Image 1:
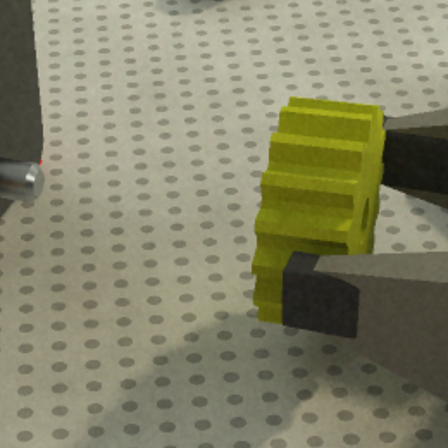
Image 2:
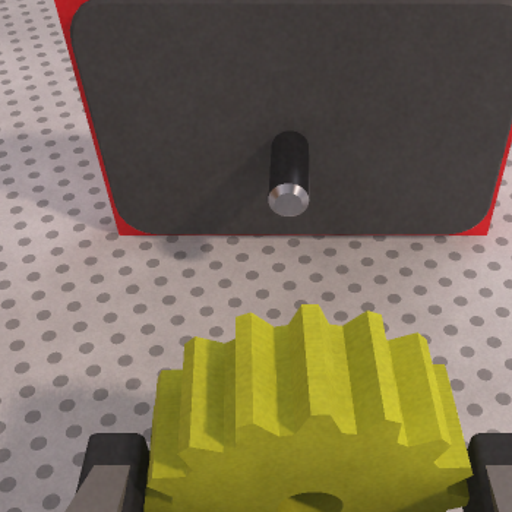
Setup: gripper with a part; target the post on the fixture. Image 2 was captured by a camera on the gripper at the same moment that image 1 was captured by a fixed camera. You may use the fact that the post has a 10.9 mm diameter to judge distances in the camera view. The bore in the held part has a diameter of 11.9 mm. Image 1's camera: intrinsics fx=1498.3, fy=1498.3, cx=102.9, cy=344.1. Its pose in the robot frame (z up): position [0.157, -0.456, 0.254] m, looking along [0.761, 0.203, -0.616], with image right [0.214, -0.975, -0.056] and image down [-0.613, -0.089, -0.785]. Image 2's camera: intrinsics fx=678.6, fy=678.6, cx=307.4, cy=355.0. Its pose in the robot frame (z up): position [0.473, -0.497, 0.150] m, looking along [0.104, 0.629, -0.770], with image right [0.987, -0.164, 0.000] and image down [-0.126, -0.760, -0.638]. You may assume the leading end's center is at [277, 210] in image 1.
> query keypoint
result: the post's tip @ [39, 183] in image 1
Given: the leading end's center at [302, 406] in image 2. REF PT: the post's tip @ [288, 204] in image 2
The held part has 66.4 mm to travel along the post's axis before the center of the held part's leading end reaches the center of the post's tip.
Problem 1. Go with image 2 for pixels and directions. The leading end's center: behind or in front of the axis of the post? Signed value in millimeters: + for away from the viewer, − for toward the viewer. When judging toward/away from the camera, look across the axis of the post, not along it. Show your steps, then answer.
Image 2: leading end at [302, 406], post at [288, 204]
Image 1: leading end at [277, 210], post at [39, 183]
Let g be the gap along the axis, d the offset away from image 2's camera, and s the offset to the right in image 2
s ≈ 4.0 mm
In image 2 it looks 39.5 mm out along the axis: 0.61 g + 0.79 d - 0.01 s = 39.5
In image 1 it looks 62.4 mm out along the axis: 0.92 g + 0.21 d + 0.32 s = 62.4
Solving: g = 66.8 mm, d = -1.5 mm
So: -1.5
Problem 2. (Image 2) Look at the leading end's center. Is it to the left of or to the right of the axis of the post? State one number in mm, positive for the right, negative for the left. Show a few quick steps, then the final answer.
Leading end at [302, 406], post at [288, 204]
Gap along the axis ≈ 66.4 mm
Pushed straight on, it lands at [303, 200]
Its miss has a component of 15.2 px to the right
Scale that way ≈ 3.77 px/mm
Offset = 15.2 / 3.77 = 4.0 mm
So: 4.0
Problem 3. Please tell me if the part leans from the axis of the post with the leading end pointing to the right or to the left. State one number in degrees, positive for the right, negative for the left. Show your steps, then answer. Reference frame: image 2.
Leading end at [302, 406]
20 mm back along its center line: [309, 495]
If it were straight, that would be at [302, 495]
The difference has a component of 7.3 px to the right
At about 5.46 px/mm, that's 7.3 / 5.46 = 1.3 mm
Its rear end leans asin(1.3 / 20) = 4° that way, so its leading end points to the left
So: -4
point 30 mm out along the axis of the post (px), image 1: [141, 201]
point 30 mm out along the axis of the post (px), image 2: [286, 283]
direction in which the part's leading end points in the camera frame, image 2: [-0.07, -0.77, 0.64]
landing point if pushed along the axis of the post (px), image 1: [44, 171]
